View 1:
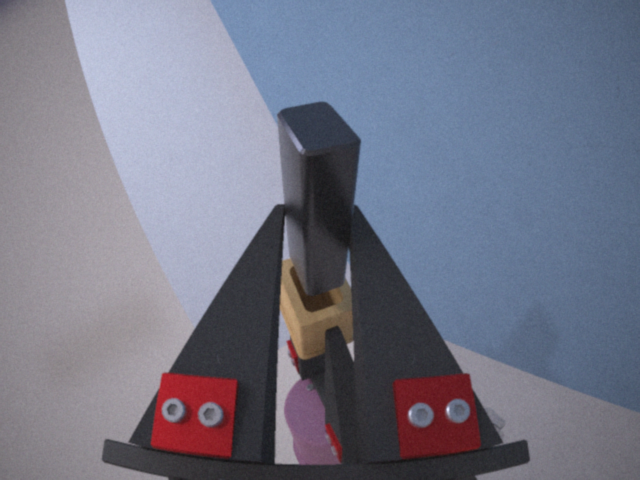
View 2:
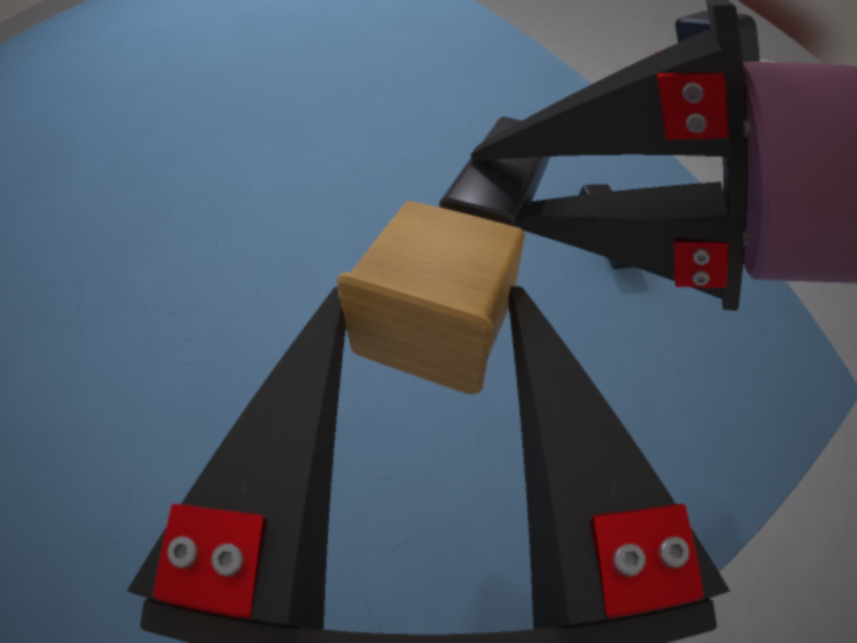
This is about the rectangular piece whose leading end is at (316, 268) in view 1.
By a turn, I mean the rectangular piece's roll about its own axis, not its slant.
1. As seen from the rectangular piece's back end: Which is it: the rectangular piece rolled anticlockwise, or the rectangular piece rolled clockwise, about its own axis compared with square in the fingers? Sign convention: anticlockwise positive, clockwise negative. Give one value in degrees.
22
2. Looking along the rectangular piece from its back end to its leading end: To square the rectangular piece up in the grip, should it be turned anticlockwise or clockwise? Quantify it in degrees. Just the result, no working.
clockwise, 22°
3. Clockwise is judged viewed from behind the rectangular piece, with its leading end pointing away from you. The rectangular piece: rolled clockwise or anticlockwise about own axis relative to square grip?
anticlockwise
